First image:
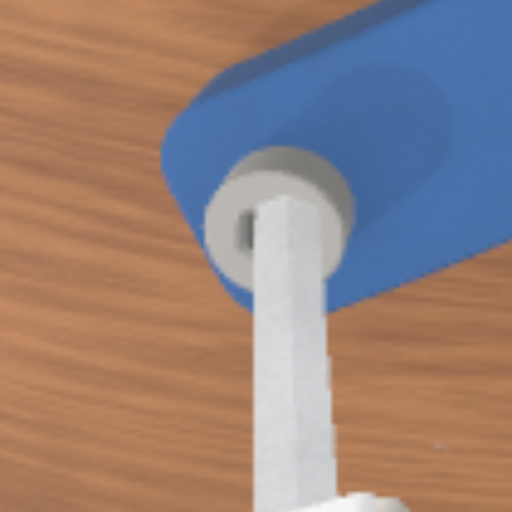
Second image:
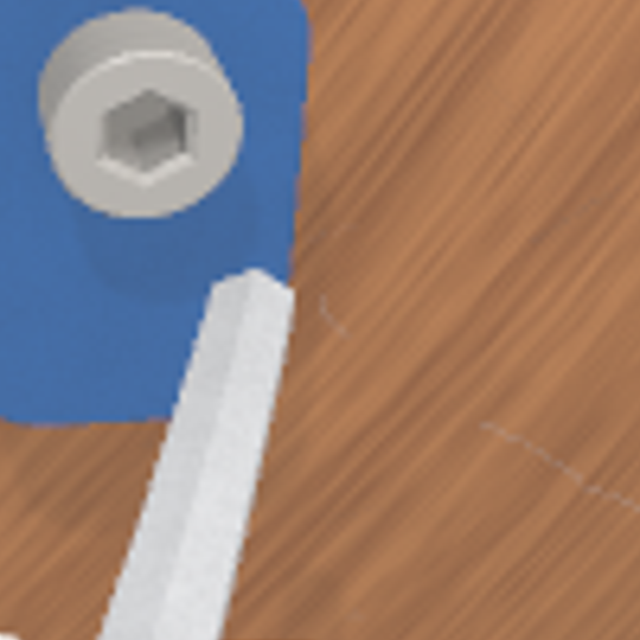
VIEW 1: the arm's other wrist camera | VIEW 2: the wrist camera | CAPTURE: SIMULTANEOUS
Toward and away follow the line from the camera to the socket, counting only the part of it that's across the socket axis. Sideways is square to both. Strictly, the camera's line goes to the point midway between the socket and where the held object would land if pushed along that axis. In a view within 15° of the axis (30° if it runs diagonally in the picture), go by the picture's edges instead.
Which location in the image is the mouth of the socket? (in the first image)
[273, 236]
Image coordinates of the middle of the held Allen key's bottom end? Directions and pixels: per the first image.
[285, 217]
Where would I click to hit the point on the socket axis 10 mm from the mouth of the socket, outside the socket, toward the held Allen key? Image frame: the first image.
[259, 265]
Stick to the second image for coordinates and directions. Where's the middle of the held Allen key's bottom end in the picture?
[253, 302]
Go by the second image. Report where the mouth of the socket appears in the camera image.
[147, 139]
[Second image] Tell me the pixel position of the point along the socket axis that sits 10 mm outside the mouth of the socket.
[165, 186]
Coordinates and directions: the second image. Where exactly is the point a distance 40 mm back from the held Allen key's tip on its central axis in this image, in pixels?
[174, 594]
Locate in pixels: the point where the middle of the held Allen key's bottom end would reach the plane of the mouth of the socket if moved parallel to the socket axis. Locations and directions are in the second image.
[213, 209]
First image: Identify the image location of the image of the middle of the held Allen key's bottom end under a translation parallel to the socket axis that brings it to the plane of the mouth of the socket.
[308, 169]
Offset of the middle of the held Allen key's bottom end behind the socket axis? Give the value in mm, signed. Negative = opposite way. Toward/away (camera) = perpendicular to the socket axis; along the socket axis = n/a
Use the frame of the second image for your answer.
10.8
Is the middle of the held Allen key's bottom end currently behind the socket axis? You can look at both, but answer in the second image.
yes
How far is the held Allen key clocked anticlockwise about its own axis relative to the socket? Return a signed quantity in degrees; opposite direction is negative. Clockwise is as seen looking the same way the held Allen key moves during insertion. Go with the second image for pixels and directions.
0.0
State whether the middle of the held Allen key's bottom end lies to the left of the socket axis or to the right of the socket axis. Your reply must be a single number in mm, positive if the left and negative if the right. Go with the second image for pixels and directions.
-3.4
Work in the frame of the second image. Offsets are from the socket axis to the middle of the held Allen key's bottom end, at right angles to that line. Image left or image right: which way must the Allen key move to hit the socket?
Image left
